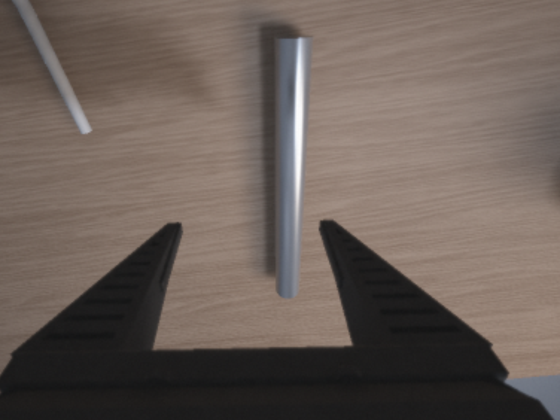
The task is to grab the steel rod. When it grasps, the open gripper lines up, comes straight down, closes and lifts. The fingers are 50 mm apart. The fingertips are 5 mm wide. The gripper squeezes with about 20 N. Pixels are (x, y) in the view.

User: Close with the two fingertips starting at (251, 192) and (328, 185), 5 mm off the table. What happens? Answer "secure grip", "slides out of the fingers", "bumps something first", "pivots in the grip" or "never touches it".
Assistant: secure grip
